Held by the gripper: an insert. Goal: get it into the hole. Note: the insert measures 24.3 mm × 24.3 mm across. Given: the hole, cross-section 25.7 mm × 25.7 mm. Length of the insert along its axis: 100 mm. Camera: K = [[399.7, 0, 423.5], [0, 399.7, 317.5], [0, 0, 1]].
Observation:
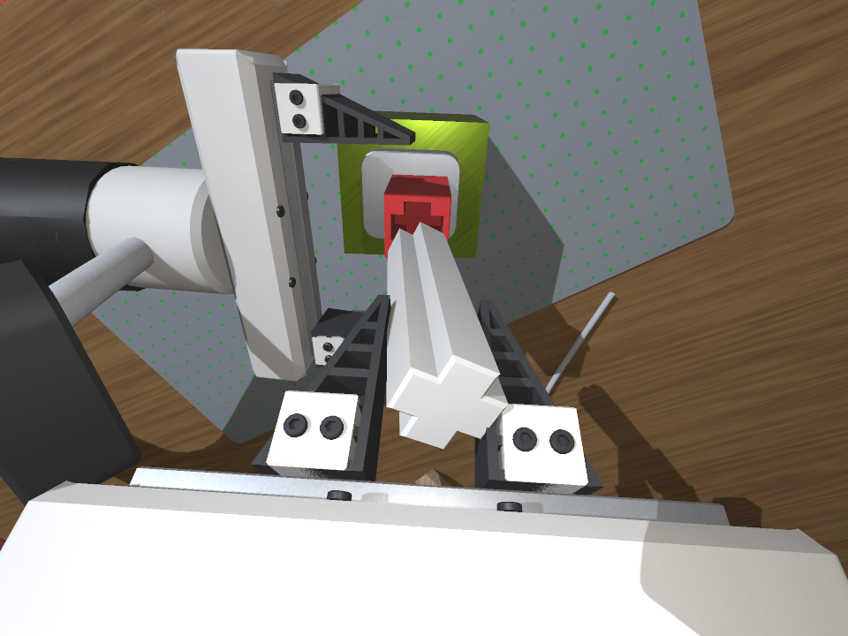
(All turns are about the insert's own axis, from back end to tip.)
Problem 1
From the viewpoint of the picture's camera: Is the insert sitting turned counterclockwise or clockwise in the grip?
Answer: clockwise

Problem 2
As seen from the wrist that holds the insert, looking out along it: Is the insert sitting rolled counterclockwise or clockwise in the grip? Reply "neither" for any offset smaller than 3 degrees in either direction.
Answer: clockwise
